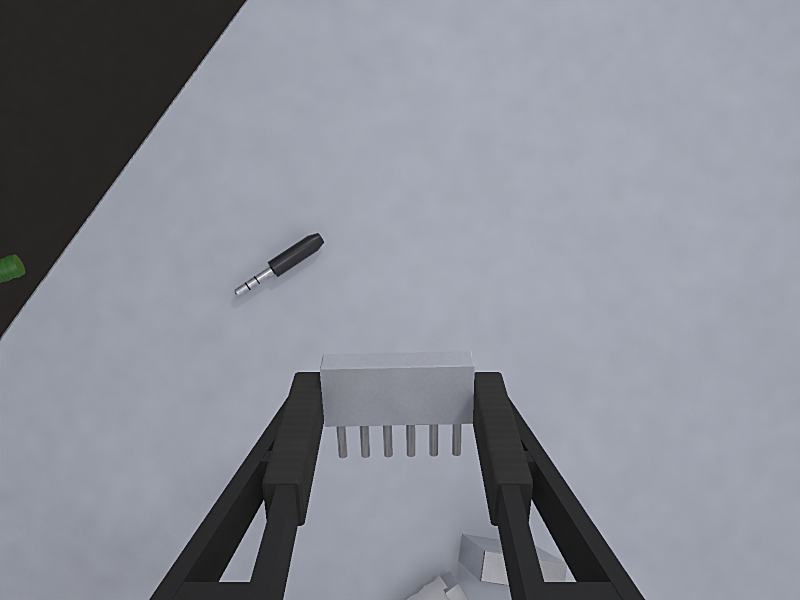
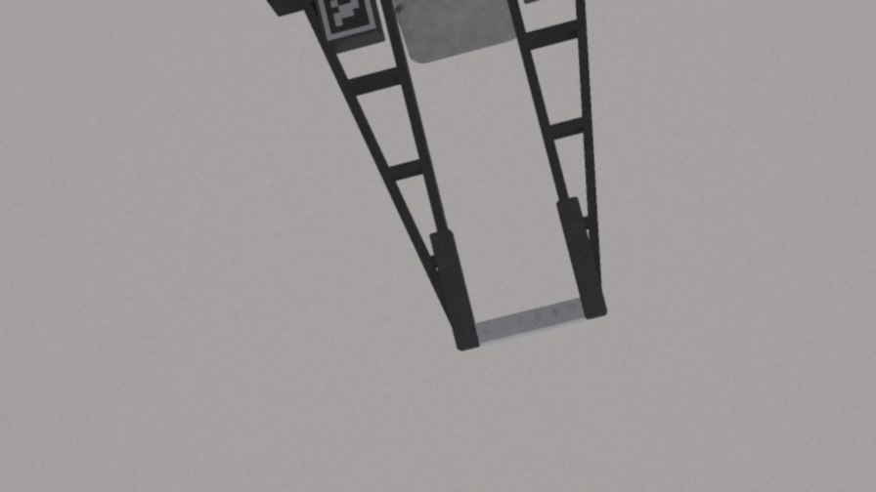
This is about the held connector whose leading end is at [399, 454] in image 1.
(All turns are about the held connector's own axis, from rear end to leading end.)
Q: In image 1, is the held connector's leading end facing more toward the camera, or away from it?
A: Away

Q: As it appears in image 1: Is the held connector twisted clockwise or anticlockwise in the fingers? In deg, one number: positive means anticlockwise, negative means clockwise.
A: 0

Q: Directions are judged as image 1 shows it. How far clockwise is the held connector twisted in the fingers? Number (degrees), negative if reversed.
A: 0
